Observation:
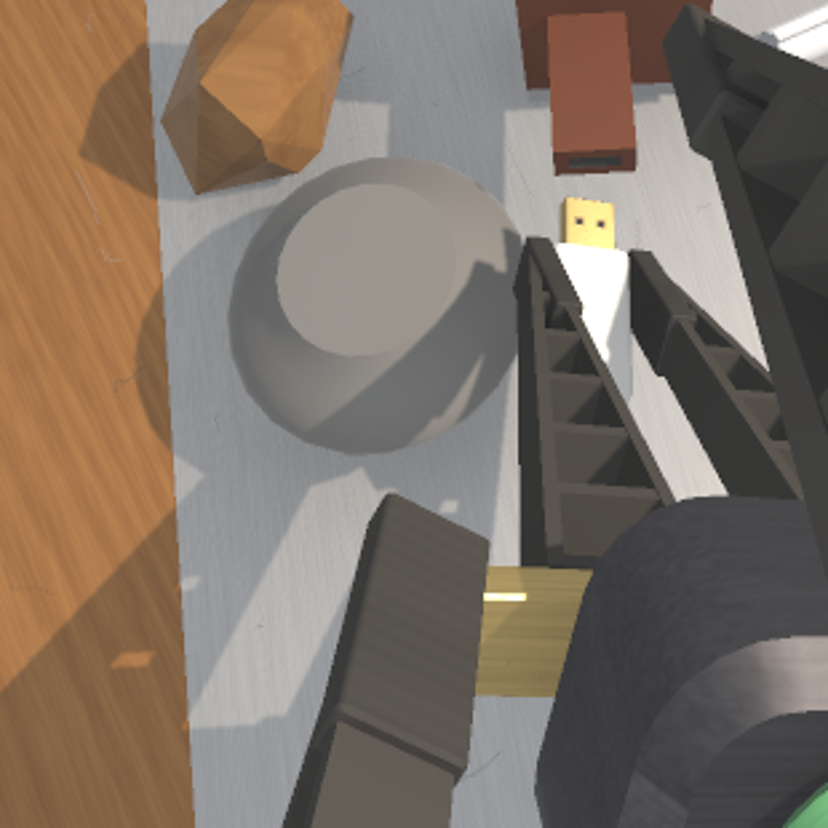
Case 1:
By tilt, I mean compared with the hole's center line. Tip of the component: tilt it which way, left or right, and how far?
2° to the left
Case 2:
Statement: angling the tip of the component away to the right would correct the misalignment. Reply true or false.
false
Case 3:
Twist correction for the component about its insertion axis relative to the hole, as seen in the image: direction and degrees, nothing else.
counterclockwise 21°
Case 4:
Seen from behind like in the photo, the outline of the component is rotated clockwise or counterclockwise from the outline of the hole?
clockwise
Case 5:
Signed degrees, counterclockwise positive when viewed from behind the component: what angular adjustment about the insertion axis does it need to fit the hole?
+21
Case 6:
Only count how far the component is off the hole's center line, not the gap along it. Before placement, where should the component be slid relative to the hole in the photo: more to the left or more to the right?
It should be slid more to the right.
